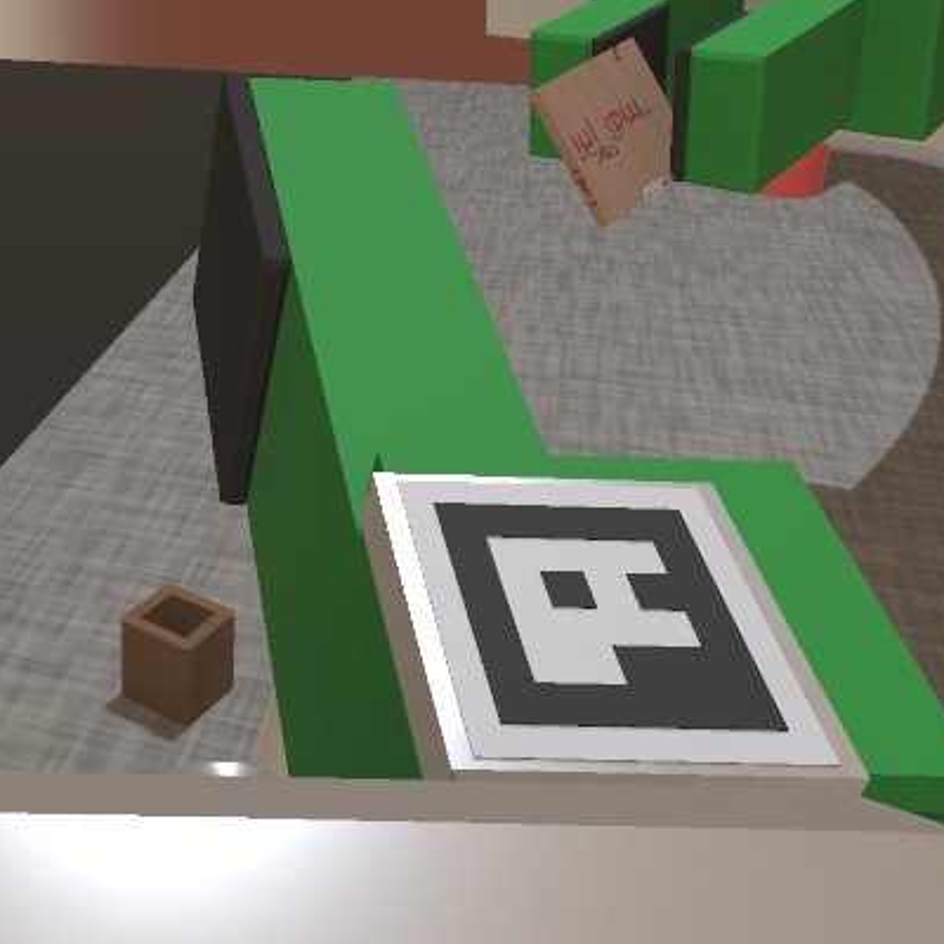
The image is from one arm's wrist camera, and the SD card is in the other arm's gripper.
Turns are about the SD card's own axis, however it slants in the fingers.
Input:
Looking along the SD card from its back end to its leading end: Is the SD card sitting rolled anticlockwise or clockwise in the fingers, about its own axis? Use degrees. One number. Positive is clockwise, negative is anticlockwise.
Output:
32

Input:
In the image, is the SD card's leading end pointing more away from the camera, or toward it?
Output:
toward
